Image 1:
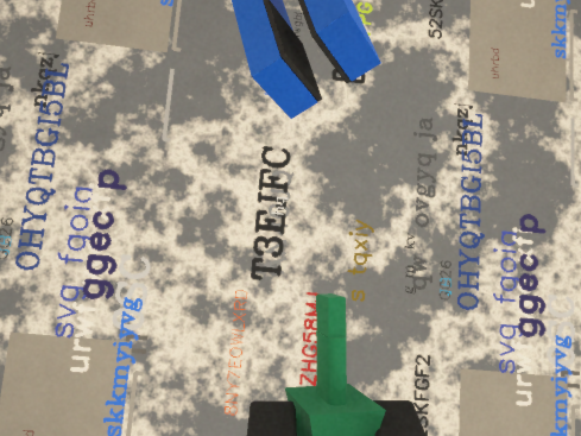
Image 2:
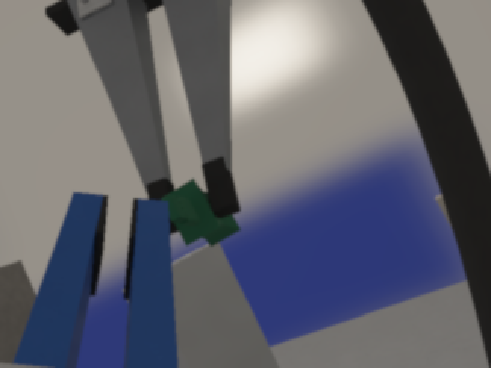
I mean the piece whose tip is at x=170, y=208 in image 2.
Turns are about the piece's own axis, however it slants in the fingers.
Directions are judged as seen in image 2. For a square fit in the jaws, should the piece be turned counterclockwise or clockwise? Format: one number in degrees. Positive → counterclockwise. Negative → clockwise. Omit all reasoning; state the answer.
-13
